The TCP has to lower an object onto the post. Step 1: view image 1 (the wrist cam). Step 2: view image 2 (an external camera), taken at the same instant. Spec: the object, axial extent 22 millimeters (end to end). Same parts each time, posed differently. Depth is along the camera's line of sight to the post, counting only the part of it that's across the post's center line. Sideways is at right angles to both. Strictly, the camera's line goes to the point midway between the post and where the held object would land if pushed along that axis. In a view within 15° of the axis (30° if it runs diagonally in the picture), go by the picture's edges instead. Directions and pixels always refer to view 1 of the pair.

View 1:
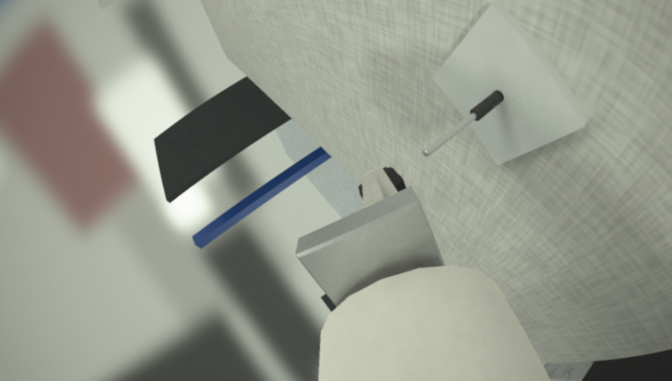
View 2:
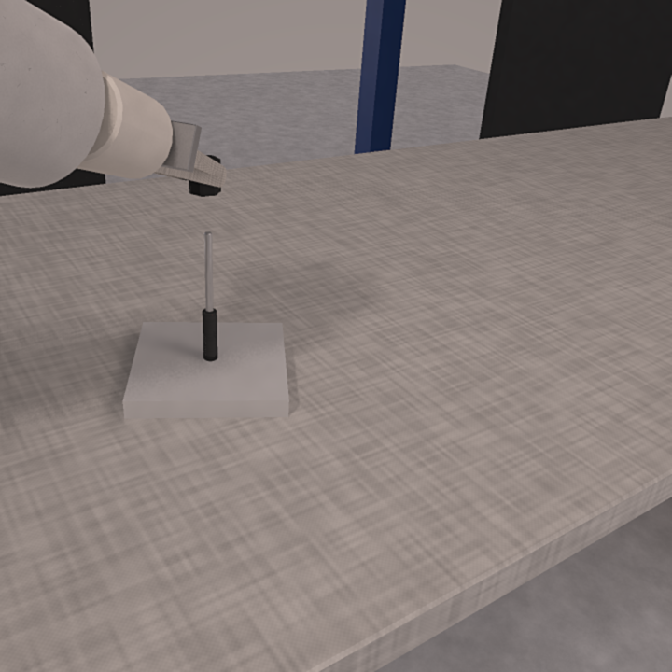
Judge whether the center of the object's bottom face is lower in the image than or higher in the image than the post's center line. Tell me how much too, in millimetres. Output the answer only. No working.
Lower, 2 mm
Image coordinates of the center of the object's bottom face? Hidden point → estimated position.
(395, 180)

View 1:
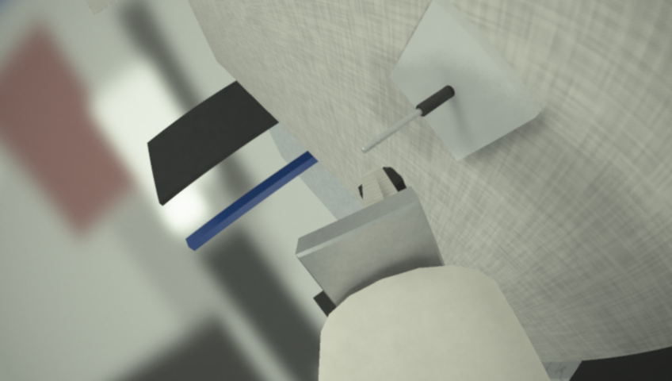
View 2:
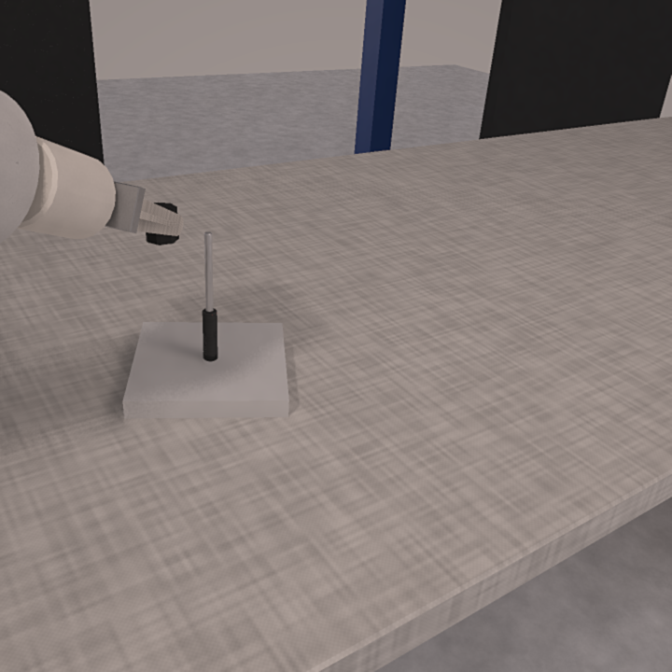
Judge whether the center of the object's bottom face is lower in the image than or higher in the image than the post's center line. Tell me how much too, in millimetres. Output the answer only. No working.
Lower, 28 mm
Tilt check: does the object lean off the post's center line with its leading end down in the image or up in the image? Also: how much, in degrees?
Up, 1°
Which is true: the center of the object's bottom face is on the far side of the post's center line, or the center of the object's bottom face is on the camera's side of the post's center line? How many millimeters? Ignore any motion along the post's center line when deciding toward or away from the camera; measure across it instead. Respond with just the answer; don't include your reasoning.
Camera's side, 17 mm
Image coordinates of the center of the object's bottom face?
(395, 179)

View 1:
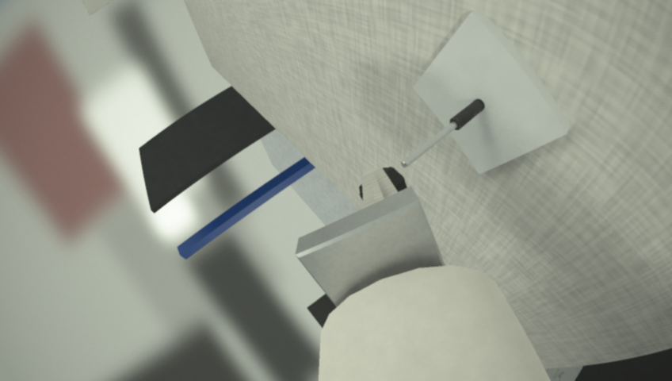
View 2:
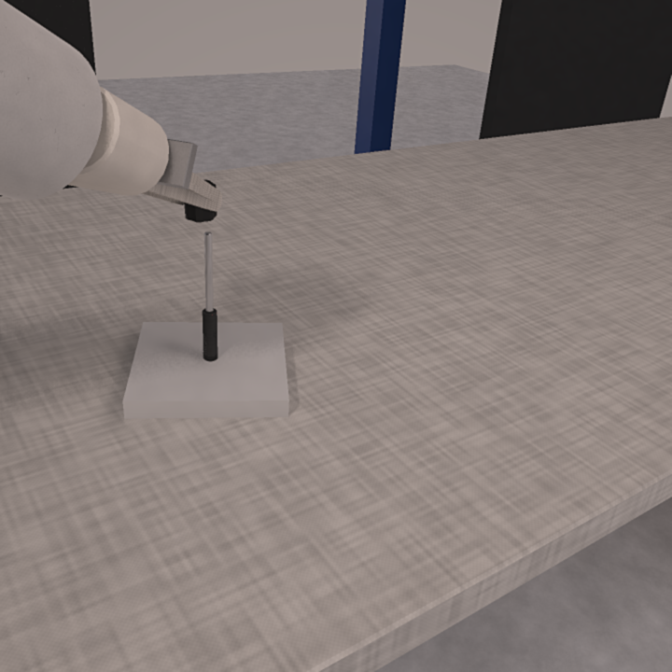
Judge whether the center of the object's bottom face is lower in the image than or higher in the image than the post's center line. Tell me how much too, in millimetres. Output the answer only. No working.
Lower, 5 mm
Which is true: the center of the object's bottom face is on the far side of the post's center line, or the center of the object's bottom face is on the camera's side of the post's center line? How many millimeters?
Camera's side, 2 mm
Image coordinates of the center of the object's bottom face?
(394, 180)

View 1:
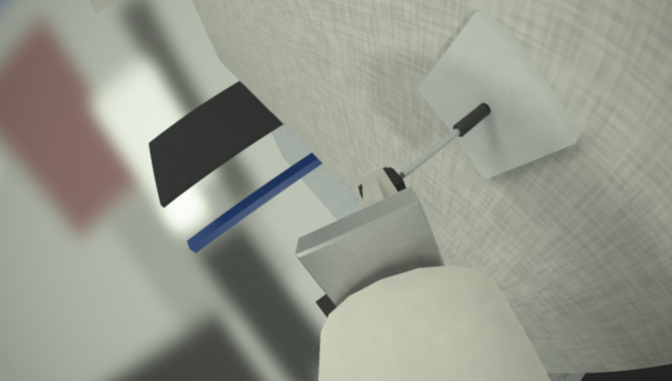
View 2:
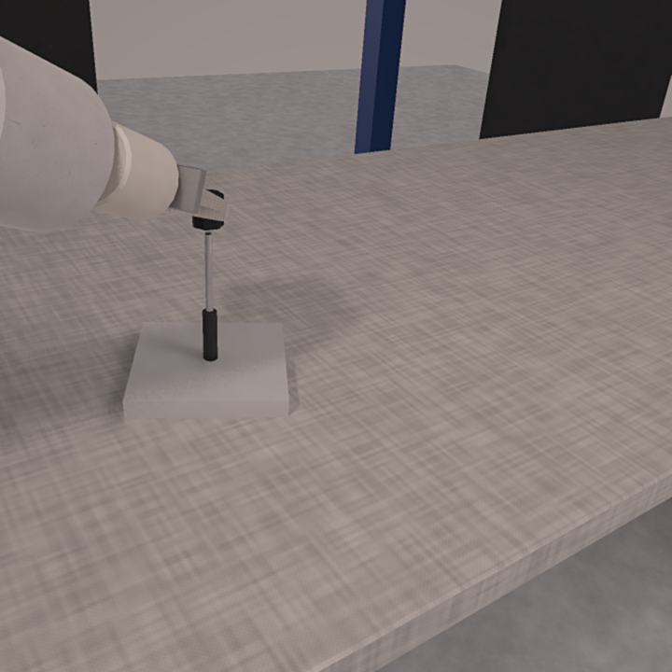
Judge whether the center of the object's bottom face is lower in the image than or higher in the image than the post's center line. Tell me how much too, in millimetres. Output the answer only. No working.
0 mm
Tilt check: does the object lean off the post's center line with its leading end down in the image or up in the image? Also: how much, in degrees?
0°
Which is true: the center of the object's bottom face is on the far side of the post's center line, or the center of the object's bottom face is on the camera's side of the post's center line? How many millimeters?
0 mm
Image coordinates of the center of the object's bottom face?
(395, 180)

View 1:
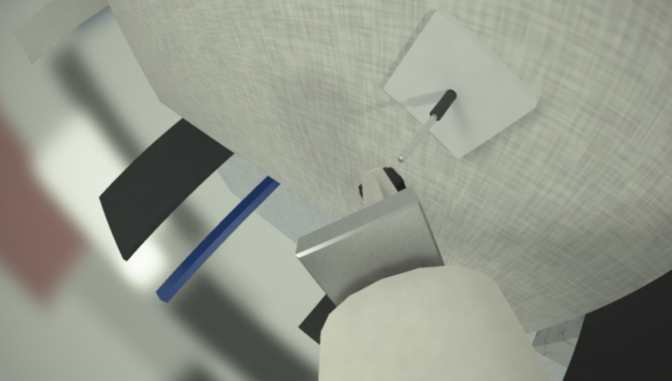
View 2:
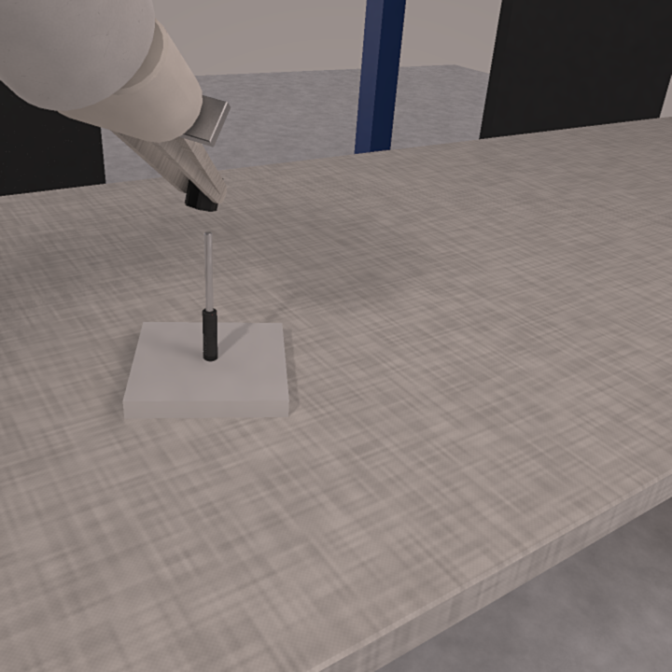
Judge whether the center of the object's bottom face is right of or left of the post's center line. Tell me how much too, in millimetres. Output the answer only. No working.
Right, 5 mm
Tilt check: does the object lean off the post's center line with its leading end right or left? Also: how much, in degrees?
Right, 13°
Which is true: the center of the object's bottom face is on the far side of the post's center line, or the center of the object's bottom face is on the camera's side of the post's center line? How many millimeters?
Camera's side, 9 mm
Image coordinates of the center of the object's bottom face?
(395, 180)

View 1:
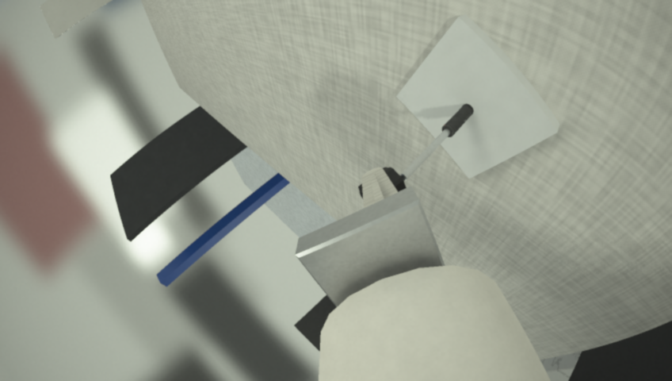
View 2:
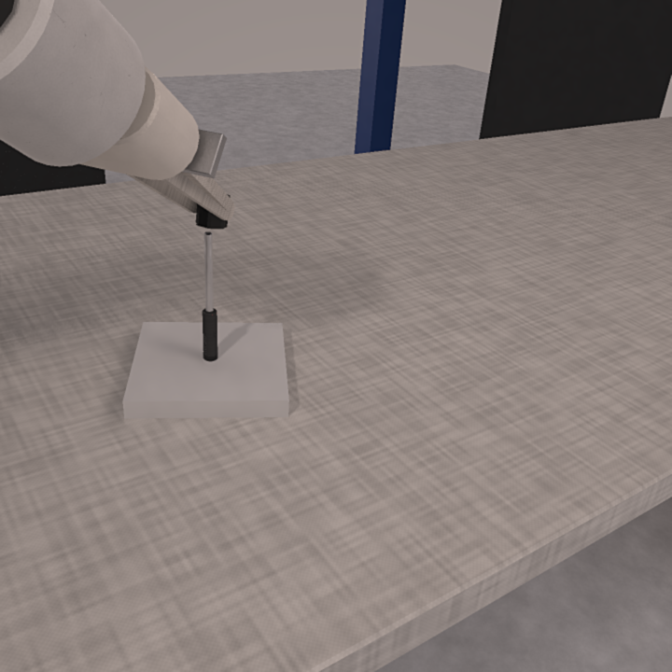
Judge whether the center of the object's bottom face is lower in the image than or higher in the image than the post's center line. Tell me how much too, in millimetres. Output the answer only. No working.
Higher, 2 mm
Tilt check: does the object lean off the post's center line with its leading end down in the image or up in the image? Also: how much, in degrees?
Down, 7°
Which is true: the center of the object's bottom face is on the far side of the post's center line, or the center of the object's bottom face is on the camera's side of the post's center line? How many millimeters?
0 mm
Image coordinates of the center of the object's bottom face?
(395, 180)
